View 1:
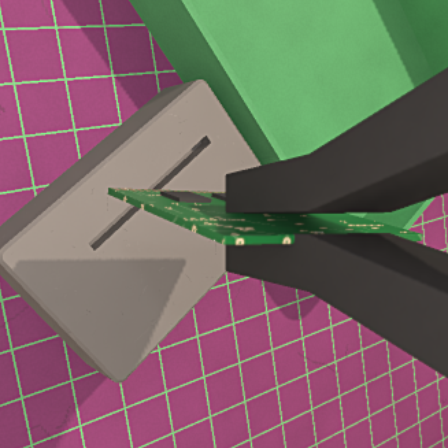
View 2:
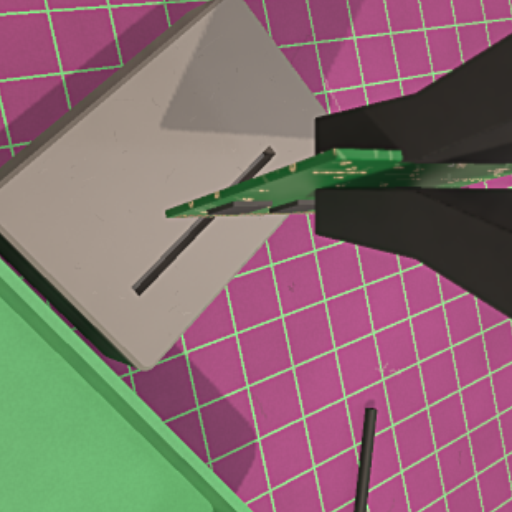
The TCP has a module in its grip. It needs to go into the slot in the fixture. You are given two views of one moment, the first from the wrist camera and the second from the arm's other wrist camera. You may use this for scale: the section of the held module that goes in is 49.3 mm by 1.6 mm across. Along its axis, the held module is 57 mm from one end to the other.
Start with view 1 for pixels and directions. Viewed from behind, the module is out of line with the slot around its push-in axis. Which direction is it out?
Clockwise
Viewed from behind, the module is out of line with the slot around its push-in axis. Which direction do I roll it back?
Counterclockwise
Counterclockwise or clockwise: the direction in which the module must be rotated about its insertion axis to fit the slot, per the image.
counterclockwise
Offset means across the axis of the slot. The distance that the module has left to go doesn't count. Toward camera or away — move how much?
1.0 mm away from the camera.
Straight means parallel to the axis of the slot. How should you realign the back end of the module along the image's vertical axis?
Tilt it up
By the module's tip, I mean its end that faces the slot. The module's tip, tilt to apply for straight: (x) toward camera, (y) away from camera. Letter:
x
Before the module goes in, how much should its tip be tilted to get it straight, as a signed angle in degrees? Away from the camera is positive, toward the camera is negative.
-2°
